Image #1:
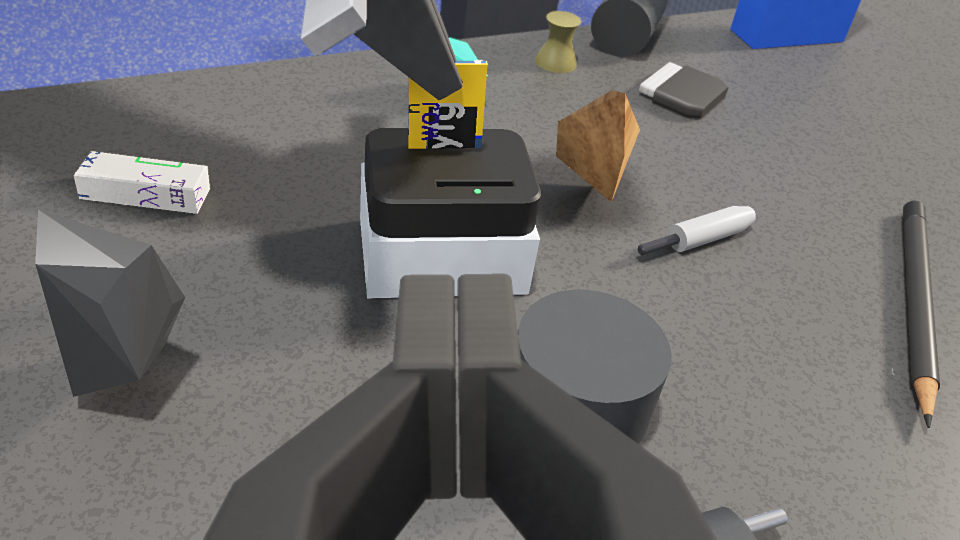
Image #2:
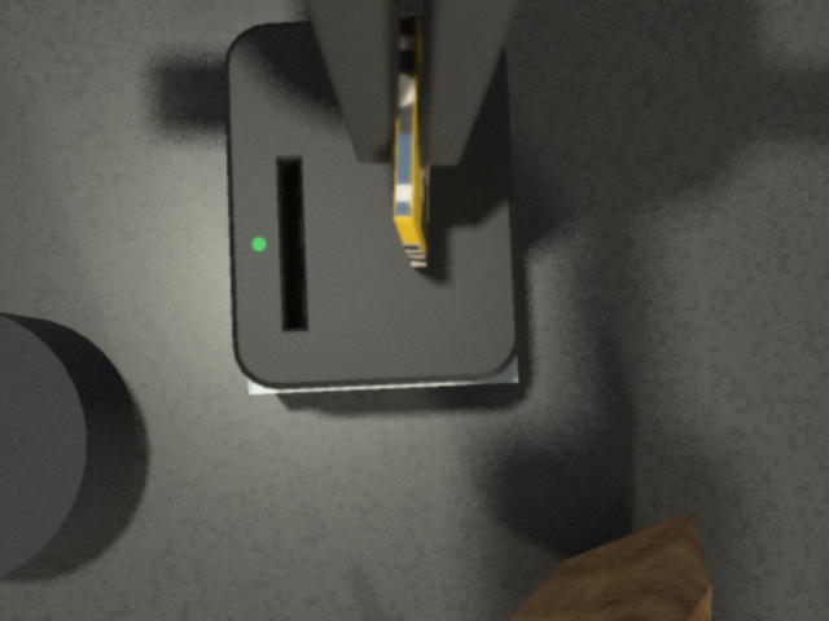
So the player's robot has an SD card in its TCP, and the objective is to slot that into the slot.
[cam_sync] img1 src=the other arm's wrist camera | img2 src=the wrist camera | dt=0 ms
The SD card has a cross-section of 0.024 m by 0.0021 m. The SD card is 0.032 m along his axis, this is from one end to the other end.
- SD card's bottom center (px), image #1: [444, 146]
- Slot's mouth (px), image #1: [475, 183]
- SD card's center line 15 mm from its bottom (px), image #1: [446, 108]
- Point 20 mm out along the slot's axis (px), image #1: [482, 129]
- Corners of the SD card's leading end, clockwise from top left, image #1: [408, 144], [480, 144], [481, 148], [408, 148]
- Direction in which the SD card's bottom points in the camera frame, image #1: [-0.06, 0.71, 0.70]
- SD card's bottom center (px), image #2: [421, 185]
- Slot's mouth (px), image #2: [292, 243]
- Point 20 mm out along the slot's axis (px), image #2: [270, 221]
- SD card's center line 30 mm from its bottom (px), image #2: [407, 120]
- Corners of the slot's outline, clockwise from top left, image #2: [279, 159], [298, 158], [305, 327], [285, 328]
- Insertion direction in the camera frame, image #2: [0.01, 0.07, 1.00]
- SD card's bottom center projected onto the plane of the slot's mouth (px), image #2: [421, 186]
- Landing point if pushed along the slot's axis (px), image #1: [444, 148]

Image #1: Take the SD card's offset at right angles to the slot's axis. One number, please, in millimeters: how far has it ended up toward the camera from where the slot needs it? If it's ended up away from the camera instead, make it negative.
-17.2 mm

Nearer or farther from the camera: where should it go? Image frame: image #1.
nearer

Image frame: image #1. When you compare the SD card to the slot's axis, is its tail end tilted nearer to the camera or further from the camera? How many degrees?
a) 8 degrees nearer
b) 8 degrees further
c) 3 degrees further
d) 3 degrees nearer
d

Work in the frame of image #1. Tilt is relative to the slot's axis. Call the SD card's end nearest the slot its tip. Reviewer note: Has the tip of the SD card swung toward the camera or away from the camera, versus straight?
The tip has swung 3° away from the camera.

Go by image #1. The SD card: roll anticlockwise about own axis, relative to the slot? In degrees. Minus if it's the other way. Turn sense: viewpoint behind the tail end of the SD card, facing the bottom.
-4

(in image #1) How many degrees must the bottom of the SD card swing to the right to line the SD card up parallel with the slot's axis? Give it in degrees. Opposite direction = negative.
-3

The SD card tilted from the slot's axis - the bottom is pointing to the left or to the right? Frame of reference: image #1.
Right

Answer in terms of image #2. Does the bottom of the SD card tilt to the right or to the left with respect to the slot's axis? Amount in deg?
Right, 3 degrees

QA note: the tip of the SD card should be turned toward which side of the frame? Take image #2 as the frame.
Left
